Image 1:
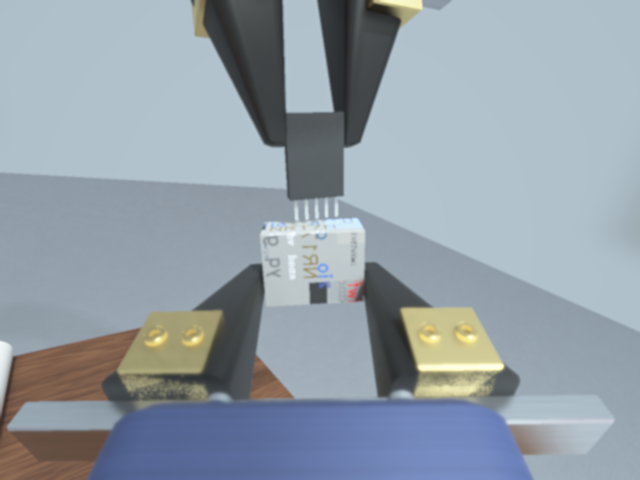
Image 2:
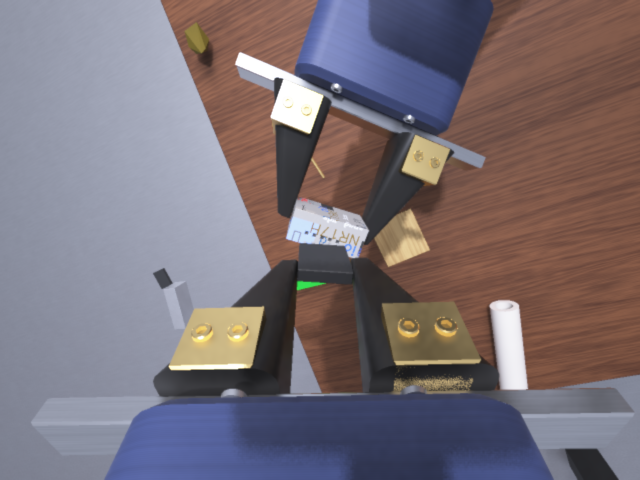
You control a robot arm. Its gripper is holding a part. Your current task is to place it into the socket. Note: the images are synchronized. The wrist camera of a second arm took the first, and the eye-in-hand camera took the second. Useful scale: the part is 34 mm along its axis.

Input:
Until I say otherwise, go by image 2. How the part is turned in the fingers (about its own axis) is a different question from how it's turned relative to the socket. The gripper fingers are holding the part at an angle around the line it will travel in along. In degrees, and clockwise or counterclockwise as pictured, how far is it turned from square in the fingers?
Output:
7 degrees, clockwise
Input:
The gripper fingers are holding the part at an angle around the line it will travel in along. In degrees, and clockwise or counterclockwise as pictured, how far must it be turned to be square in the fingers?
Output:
7 degrees, counterclockwise
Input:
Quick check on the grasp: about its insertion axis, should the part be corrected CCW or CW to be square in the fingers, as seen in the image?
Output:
CCW
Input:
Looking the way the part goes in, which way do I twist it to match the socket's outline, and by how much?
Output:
Clockwise, 13°
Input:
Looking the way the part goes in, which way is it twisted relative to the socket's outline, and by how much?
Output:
Counterclockwise, 13°
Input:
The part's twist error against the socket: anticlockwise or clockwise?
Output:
The twist error is anticlockwise.
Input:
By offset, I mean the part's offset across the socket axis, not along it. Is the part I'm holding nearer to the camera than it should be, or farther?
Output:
It's farther than it should be.
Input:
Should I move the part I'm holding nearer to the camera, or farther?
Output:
I should move it nearer.
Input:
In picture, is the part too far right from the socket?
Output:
No
